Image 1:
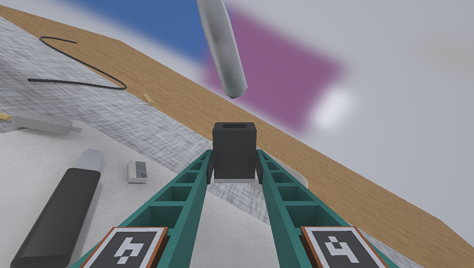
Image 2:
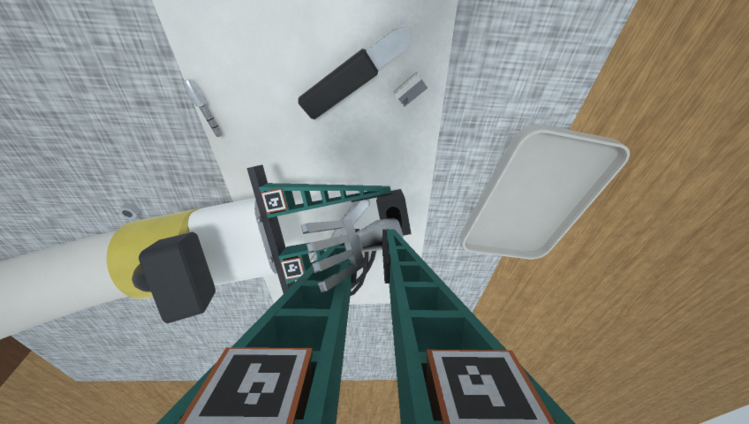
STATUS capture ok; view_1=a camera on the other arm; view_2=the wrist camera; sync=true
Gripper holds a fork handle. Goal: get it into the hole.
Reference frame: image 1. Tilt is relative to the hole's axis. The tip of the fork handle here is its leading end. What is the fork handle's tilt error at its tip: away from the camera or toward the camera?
The tip is off by 11° away from the camera.
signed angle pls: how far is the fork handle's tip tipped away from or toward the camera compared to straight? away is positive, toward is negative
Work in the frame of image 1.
+11°
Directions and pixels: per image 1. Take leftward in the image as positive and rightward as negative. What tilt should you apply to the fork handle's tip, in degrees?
16°
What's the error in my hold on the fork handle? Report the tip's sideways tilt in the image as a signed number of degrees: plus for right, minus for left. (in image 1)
16°
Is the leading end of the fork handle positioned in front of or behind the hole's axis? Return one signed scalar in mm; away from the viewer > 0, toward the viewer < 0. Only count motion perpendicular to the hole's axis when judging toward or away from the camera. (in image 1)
-0.4
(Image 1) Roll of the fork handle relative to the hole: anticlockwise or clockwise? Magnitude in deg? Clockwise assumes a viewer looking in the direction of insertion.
anticlockwise, 9 deg
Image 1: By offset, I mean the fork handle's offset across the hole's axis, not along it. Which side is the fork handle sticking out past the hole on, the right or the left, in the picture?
right
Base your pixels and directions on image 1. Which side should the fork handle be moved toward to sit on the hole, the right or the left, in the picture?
left
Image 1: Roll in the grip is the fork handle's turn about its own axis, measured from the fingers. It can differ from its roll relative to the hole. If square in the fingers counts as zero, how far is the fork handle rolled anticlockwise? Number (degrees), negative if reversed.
19
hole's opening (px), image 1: (234, 125)
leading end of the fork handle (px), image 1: (237, 96)
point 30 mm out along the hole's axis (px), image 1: (234, 82)
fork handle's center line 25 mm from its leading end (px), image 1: (226, 58)
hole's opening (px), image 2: (394, 218)
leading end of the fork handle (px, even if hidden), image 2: (395, 229)
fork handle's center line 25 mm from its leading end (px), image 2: (388, 232)
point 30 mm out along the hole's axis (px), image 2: (396, 231)
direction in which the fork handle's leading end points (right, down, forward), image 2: [0.25, 0.02, 0.97]
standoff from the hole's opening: 21.1 mm
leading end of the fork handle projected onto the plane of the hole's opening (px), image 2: (394, 221)
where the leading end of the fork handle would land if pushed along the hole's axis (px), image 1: (237, 126)
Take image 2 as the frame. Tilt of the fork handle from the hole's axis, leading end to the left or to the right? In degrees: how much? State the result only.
right, 10 deg
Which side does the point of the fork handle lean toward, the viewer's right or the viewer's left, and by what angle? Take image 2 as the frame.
The viewer's right, 10°
